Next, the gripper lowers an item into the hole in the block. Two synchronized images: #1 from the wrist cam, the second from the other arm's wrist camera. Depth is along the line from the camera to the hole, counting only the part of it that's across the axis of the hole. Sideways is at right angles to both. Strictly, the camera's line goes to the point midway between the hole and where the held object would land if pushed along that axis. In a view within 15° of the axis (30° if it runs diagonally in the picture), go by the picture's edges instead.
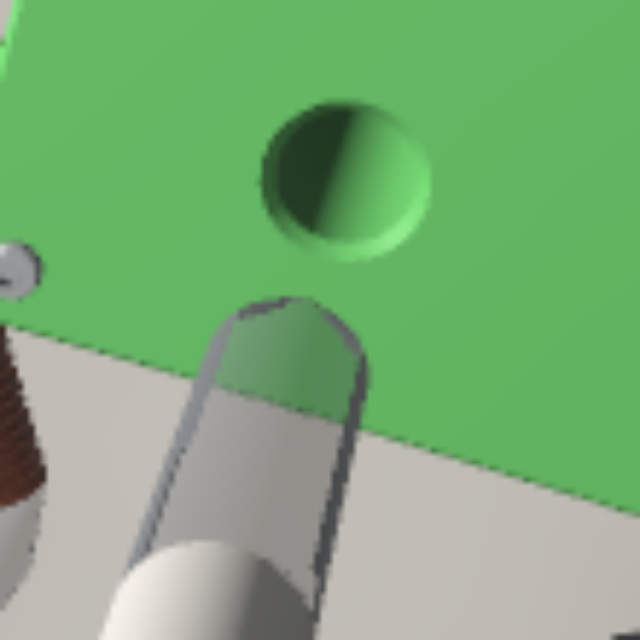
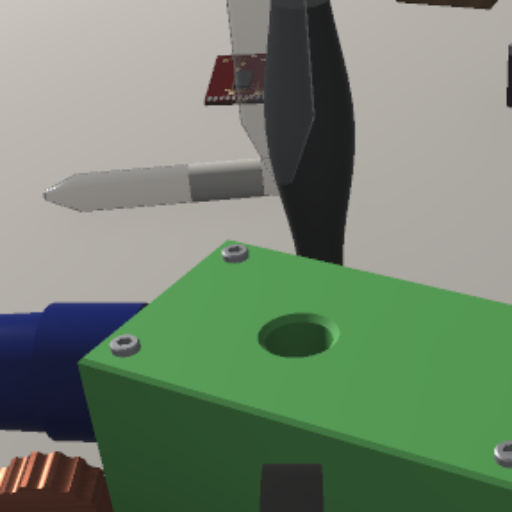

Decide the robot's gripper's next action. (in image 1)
It's lined up and straight, so push it straight in.
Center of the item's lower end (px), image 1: [303, 315]
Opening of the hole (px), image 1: [345, 181]
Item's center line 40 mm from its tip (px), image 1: [213, 627]
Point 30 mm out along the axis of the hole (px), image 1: [297, 338]
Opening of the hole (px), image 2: [298, 334]
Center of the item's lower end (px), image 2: [283, 180]
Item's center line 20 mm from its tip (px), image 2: [270, 41]
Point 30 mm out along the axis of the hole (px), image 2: [281, 156]
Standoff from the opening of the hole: 26.4 mm
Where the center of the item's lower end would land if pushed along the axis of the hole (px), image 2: [298, 334]
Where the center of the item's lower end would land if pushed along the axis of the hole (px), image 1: [345, 181]
